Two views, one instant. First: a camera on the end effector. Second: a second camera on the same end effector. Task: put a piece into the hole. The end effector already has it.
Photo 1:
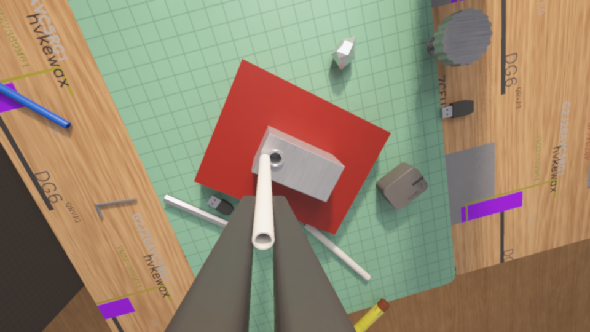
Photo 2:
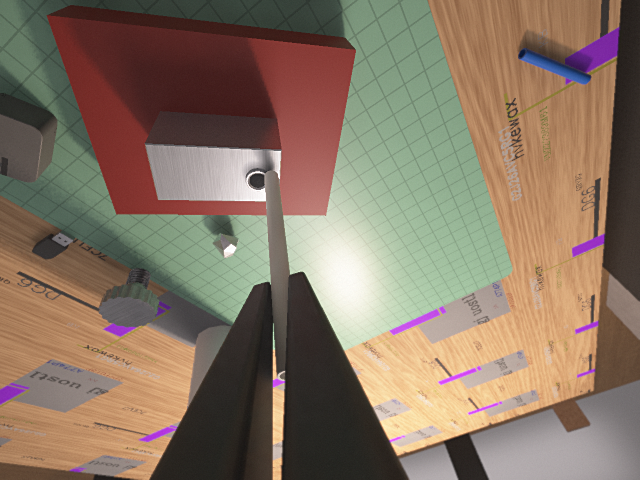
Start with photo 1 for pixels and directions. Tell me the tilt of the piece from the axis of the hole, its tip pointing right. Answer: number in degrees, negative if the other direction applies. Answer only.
0
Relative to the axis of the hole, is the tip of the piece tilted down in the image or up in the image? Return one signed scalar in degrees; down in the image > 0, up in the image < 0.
0
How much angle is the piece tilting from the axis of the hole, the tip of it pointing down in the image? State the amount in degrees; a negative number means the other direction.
0
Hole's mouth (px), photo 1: (275, 158)
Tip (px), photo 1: (264, 159)
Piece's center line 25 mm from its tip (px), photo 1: (264, 167)
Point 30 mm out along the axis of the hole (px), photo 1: (276, 169)
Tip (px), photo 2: (271, 176)
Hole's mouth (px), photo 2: (258, 181)
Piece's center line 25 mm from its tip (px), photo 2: (273, 201)
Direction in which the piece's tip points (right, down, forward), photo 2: [-0.15, -0.68, 0.72]
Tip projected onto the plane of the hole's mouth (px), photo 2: (271, 176)
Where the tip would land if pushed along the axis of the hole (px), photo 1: (264, 159)
